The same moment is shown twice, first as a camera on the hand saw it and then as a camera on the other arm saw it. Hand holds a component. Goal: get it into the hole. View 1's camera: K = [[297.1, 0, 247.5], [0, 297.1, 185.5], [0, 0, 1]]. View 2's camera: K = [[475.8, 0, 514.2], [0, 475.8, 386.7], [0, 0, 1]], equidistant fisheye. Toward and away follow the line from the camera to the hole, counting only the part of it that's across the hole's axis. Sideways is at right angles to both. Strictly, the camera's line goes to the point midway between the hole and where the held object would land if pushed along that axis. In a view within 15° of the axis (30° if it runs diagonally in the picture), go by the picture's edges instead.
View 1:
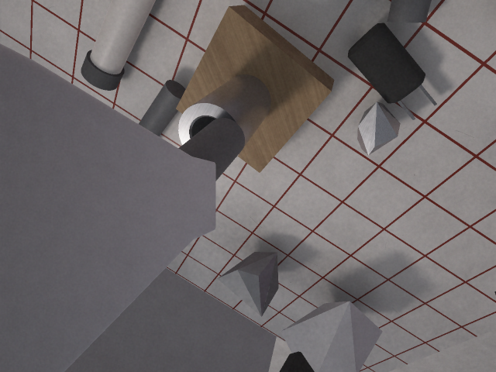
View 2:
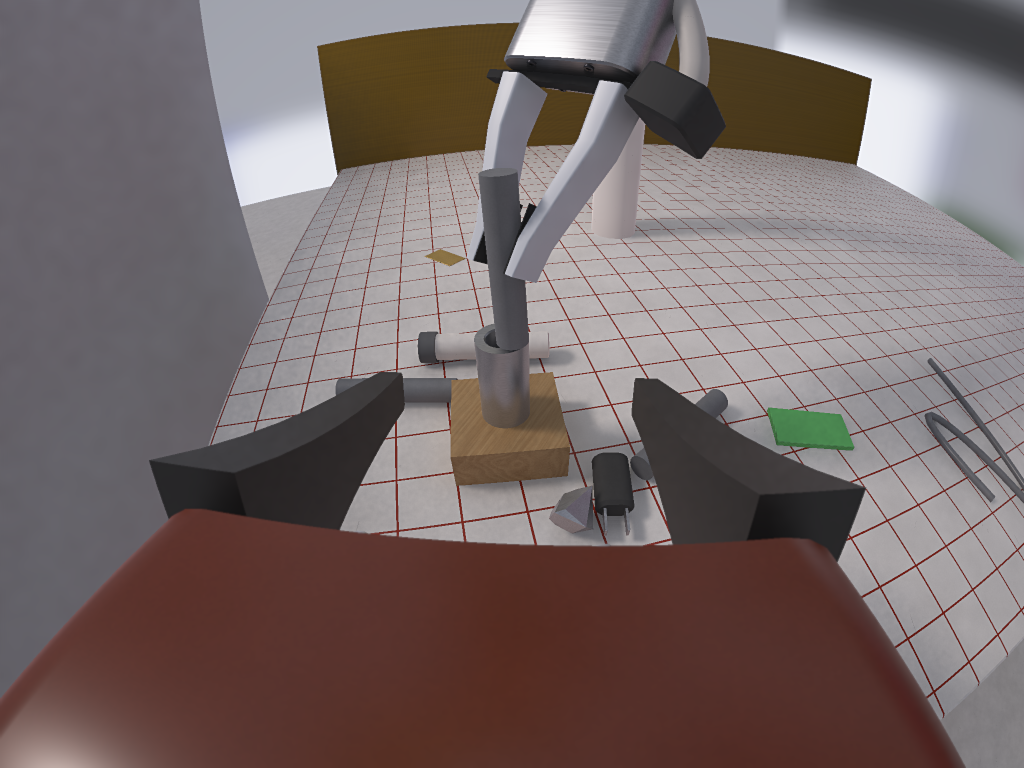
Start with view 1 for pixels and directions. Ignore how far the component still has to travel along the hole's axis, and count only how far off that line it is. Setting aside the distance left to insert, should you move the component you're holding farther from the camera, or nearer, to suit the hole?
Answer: Farther
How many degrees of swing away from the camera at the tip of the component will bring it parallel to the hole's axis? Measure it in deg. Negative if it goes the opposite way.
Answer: 2
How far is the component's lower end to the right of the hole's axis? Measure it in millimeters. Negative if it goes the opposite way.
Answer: 5.4
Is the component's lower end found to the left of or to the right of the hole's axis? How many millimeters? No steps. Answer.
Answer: Right, 5.4 mm
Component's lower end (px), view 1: (225, 137)
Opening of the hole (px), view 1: (209, 136)
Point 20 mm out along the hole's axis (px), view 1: (189, 156)
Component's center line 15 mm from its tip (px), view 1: (210, 152)
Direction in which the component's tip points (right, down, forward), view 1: [0.34, -0.51, 0.79]
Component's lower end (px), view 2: (512, 341)
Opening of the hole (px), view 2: (501, 337)
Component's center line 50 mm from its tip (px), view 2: (505, 257)
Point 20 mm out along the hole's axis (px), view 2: (499, 307)
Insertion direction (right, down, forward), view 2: [0.03, 0.76, 0.65]
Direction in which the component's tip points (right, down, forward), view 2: [0.07, 0.78, 0.62]
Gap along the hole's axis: 1.5 mm
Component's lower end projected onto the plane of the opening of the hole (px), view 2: (512, 343)
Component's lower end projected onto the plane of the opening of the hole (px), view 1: (227, 136)
